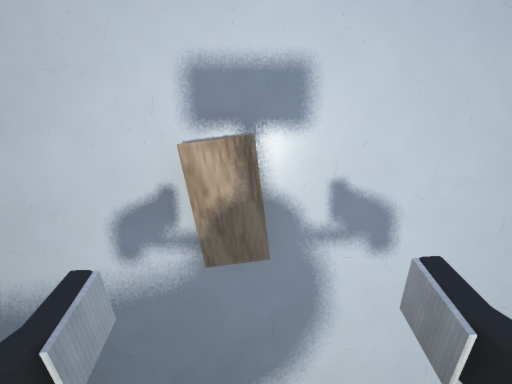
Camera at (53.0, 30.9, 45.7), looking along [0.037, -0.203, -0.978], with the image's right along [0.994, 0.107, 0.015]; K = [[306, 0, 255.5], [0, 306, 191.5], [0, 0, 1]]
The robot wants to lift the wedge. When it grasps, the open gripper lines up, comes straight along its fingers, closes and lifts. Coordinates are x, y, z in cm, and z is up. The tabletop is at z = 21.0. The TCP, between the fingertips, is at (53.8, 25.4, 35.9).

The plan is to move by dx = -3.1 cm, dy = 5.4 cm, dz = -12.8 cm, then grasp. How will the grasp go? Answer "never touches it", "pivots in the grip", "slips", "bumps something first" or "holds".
holds

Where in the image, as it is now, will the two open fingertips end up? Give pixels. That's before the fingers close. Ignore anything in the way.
(146, 128) and (290, 123)
